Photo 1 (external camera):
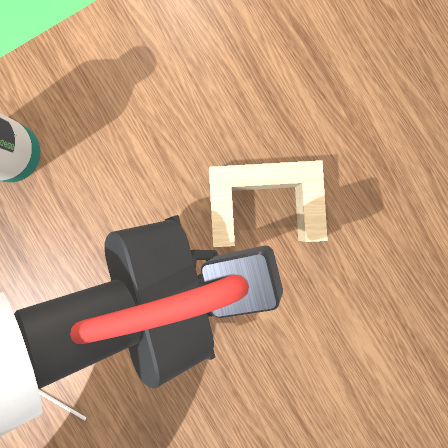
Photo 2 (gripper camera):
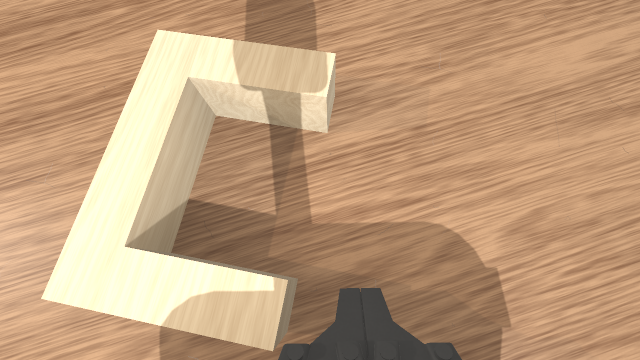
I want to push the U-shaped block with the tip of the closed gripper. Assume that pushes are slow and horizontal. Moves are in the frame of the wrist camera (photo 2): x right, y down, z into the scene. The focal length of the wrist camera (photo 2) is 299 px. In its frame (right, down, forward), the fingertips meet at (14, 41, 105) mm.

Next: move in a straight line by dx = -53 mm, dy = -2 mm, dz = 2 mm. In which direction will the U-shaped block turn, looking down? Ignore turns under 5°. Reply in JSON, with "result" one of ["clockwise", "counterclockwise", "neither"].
{"result": "clockwise"}
